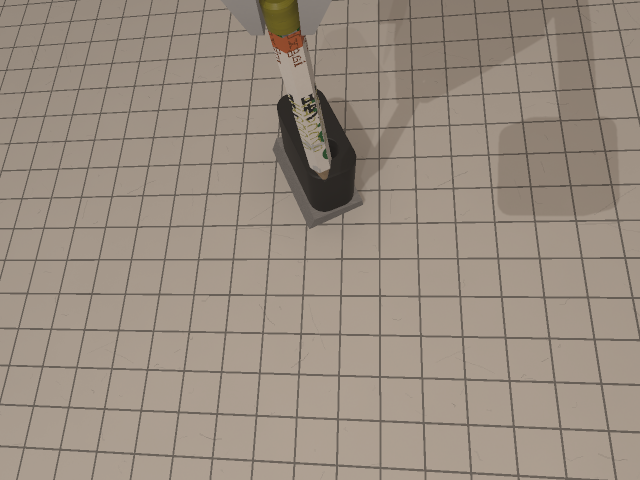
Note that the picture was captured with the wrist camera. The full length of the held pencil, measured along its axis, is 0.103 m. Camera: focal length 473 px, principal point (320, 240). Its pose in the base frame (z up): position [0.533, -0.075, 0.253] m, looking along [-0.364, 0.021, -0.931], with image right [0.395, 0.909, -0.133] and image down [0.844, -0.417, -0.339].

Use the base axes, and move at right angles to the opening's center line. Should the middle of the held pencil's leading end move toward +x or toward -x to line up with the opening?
-x
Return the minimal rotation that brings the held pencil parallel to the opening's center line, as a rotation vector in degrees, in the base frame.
[-6, -1, 0]
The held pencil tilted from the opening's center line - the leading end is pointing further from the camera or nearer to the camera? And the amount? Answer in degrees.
3 degrees further
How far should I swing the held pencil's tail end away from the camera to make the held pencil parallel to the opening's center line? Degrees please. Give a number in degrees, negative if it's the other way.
3
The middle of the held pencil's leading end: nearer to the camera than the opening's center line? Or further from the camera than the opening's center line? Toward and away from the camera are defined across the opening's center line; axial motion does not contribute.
nearer
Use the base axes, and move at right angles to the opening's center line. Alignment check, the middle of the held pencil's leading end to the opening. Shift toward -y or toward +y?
+y
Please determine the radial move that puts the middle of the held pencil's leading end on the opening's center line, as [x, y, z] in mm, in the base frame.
[-26.1, 11.2, -1.3]
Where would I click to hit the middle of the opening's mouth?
(325, 149)
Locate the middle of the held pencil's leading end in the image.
(325, 181)
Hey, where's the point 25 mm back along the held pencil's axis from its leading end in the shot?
(318, 152)
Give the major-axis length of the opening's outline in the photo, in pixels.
26
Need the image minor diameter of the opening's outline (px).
22
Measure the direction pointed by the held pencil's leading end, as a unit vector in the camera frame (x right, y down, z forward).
[0.13, 0.33, 0.93]
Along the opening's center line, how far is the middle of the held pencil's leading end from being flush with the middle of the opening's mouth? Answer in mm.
17.5 mm
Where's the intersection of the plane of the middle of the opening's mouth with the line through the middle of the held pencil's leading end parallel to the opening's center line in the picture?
(326, 199)
